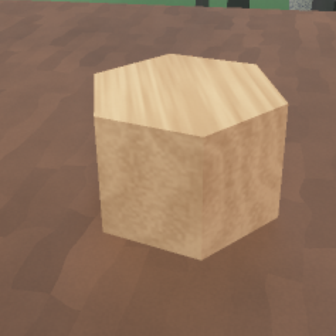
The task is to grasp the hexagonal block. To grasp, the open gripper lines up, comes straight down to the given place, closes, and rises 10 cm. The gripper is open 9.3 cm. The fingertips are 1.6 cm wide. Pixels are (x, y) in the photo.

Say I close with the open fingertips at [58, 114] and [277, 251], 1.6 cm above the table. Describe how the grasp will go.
It's held firmly, and lifts cleanly.
